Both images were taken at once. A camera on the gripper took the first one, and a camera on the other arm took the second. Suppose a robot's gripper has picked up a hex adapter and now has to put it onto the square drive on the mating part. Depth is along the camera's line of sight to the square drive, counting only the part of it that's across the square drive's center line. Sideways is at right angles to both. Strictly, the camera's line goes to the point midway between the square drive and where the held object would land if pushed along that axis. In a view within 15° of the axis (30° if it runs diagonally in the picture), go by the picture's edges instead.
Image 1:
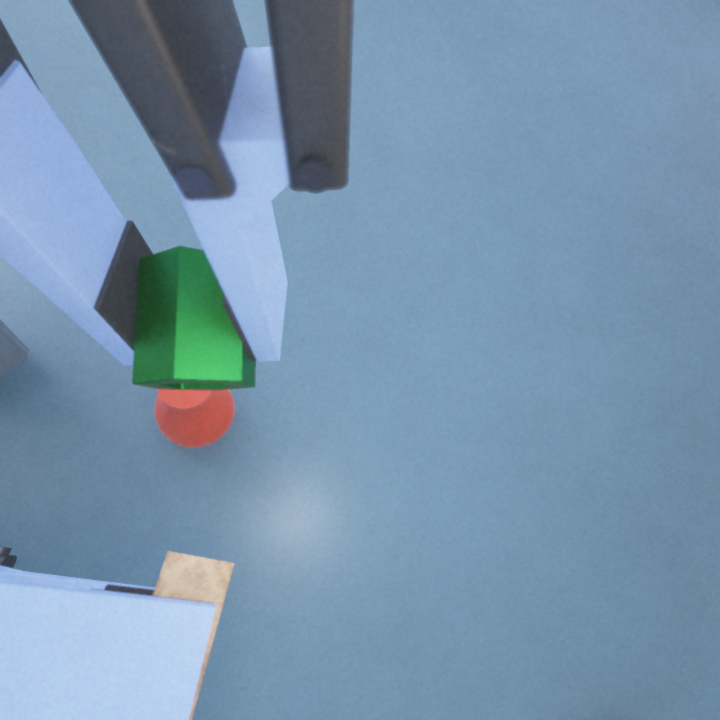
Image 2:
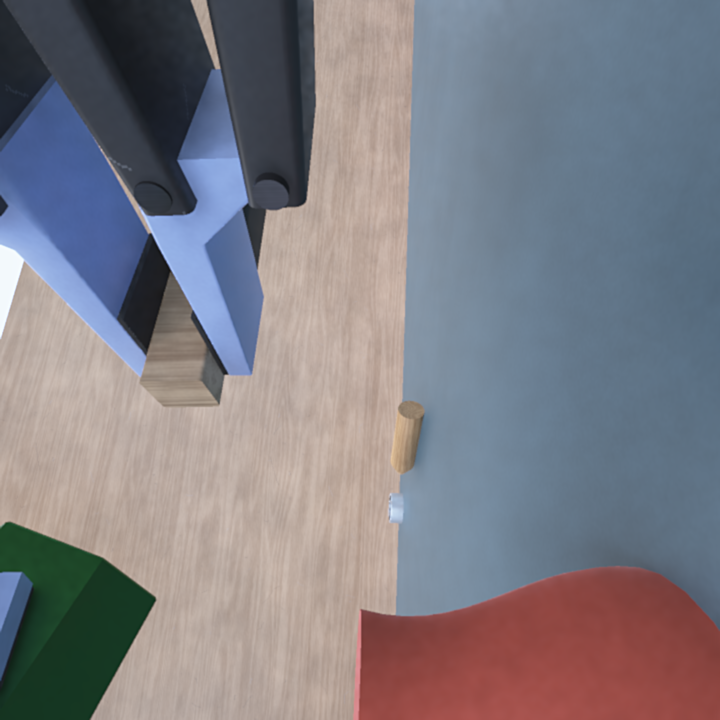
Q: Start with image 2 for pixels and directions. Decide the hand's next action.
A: Tilt the hex adapter's tail end 21° right and 7° away from the camera, pivoting on its leading end. Roll it 16° counterclockwise, as seen from its tail end. Shift the hex adapter 9.7 mm right and 8.2 mm away from the camera. Then guide it straight on.
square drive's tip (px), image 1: (201, 557)
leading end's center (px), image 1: (198, 386)
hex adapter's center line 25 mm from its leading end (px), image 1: (201, 279)
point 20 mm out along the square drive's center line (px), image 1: (231, 461)
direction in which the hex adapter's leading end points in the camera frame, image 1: [0.02, 0.99, -0.15]
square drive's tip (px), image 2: (181, 394)
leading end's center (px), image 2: (74, 565)
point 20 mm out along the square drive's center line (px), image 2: (159, 491)
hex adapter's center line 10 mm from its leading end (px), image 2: (19, 641)
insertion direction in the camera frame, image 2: [-0.01, -0.86, 0.51]
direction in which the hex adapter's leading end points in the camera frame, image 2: [0.26, -0.67, 0.70]
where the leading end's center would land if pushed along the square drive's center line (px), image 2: (133, 367)
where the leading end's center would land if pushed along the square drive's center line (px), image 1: (138, 545)
